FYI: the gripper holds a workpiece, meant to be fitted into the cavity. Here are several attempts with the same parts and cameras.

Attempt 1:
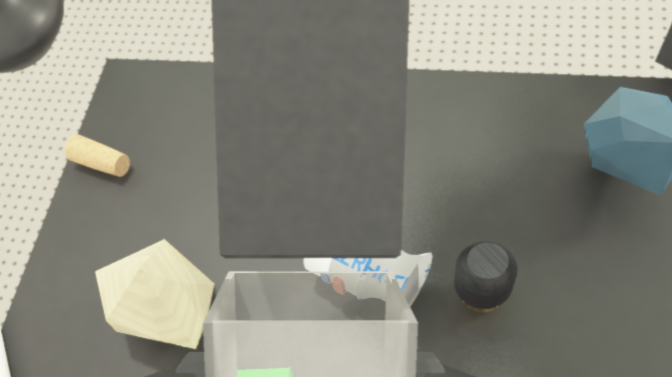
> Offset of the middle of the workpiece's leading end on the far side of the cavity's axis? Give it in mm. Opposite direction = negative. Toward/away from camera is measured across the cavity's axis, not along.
0

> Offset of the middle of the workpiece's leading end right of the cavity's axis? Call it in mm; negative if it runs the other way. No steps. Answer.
0

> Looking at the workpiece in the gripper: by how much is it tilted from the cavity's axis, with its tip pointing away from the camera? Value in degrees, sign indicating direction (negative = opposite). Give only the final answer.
0.0

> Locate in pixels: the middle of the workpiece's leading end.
[310, 241]

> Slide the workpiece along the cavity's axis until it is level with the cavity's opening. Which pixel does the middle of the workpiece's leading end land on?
[310, 293]

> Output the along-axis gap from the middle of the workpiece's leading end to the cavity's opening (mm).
11 mm

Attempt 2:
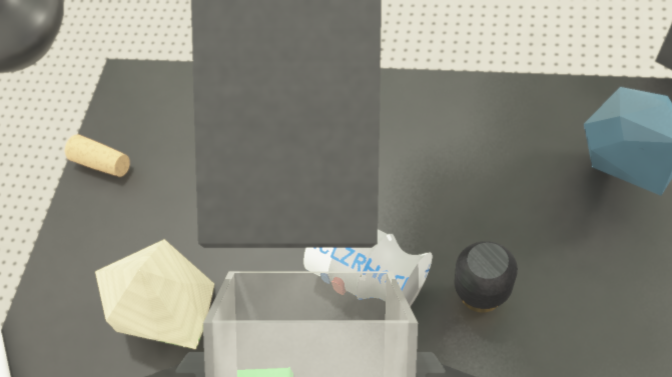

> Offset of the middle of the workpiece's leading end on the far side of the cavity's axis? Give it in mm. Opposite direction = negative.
+2

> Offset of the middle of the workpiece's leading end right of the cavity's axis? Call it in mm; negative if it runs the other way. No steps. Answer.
-4

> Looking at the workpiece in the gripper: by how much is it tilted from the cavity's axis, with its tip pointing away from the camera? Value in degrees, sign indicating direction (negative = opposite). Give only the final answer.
-3.7

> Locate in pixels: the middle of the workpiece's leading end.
[290, 237]

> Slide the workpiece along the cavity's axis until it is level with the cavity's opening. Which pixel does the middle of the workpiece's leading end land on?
[290, 291]

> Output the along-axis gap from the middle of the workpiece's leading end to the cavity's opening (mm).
11 mm

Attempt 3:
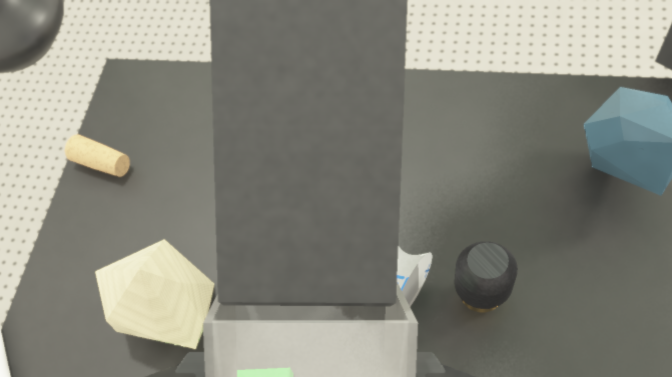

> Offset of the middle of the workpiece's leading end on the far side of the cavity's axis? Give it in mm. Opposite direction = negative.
0

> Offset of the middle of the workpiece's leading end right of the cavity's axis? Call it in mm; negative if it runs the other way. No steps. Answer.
-1

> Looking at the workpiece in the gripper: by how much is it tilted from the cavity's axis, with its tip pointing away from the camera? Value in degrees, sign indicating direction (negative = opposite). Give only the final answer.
0.0

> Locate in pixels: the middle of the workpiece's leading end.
[307, 284]

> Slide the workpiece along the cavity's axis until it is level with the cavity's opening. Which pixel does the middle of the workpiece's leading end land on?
[307, 293]

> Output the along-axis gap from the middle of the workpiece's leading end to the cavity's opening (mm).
2 mm

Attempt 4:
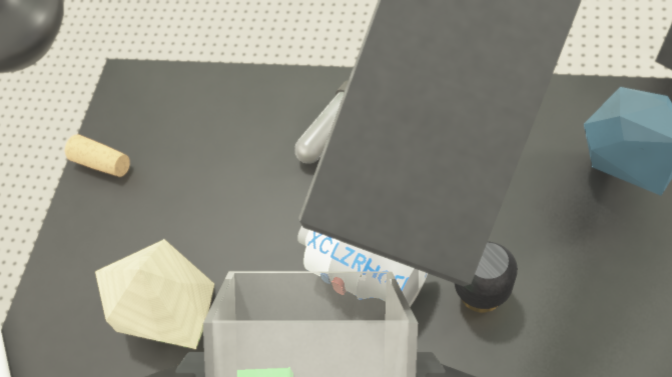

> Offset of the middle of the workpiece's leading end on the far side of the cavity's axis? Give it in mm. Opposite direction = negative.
-1

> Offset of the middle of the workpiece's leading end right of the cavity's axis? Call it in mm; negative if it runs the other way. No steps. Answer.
+12

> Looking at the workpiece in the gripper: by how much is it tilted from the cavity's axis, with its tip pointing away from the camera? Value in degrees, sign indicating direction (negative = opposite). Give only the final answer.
-9.6

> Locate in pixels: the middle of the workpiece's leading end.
[373, 251]

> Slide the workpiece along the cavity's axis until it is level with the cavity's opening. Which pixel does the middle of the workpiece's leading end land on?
[372, 295]

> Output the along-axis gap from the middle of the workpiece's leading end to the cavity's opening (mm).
9 mm

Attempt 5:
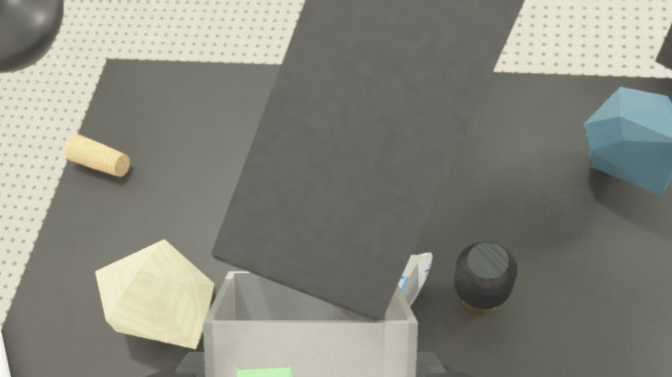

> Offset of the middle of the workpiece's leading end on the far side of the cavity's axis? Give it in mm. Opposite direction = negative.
-3

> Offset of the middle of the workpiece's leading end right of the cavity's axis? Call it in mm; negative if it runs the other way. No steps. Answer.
-2

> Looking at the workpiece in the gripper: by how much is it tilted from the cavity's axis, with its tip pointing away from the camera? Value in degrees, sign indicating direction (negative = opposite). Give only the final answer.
+0.5

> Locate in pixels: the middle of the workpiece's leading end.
[298, 269]

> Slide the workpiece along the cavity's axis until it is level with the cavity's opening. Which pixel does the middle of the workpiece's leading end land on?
[298, 297]

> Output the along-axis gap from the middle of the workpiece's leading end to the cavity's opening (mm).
6 mm
